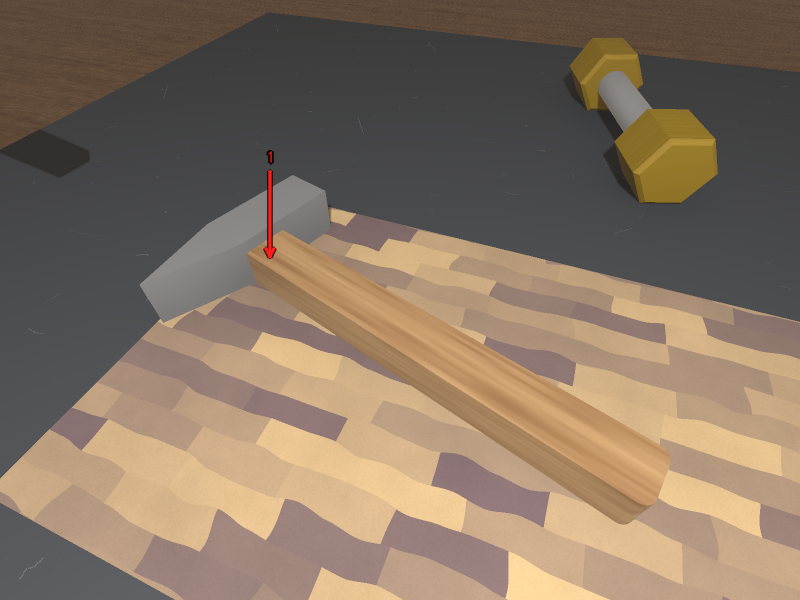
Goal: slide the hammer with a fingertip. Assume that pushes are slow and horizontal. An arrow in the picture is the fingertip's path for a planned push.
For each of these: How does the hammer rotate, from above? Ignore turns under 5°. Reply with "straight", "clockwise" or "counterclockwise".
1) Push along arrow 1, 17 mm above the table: clockwise
